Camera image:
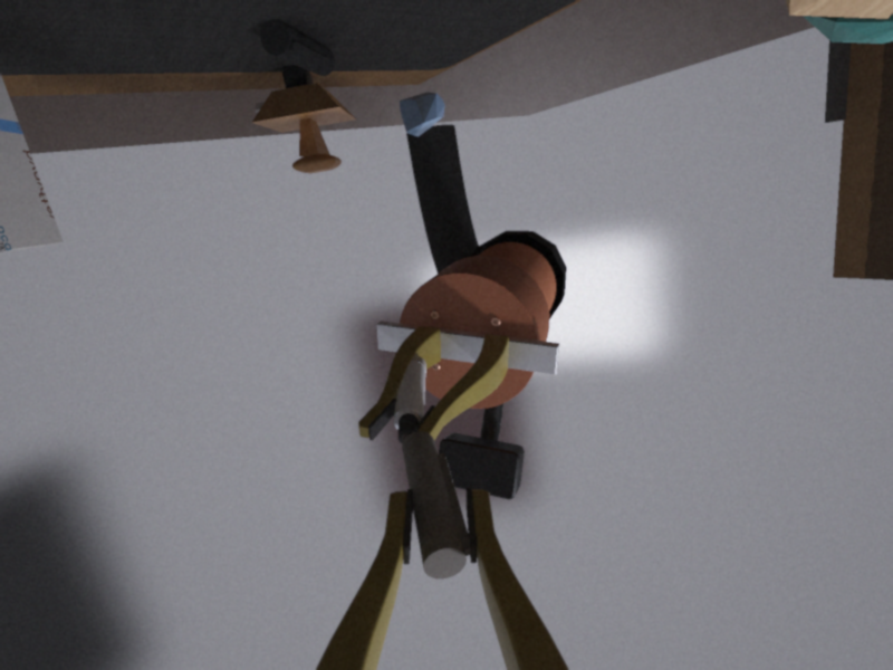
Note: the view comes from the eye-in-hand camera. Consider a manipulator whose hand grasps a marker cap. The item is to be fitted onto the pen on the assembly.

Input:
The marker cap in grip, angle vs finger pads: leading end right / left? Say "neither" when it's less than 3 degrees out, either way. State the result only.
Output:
Left
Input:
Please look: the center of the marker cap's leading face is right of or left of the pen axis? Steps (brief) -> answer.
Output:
Leading end at [418, 444], pen at [406, 448]
Gap along the axis ≈ 3.8 mm
Pushed straight on, it lands at [418, 438]
Its miss has a component of 11.8 px right
Scale that way ≈ 2.74 px/mm
Offset = 11.8 / 2.74 = 4.3 mm
=> Right
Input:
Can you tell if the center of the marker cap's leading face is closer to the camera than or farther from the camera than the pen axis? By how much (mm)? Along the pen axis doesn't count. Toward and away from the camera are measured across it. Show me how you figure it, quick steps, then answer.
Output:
Leading end at [418, 444], pen at [406, 448]
Gap along the axis ≈ 3.8 mm
Pushed straight on, it lands at [418, 438]
Its miss has a component of 11.2 px closer to the camera
Scale that way ≈ 2.31 px/mm
Offset = 11.2 / 2.31 = 4.8 mm
=> Closer, 4.8 mm
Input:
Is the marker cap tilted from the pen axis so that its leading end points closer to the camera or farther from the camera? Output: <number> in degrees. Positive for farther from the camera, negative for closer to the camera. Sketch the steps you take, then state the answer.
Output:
If it were straight, the marker cap would be seen about 35° from end-on
It's seen about 40° from end-on
Its back end leans 40 - 35 = 5° farther from the camera, so its leading end points closer to the camera
=> -5
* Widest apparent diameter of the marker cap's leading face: 33 px
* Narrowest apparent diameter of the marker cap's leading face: 26 px
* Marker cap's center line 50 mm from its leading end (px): [445, 563]
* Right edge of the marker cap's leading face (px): [434, 443]
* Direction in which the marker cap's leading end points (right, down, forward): [-0.19, -0.44, 0.88]
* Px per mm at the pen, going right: 2.7
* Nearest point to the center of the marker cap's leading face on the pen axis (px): [405, 455]
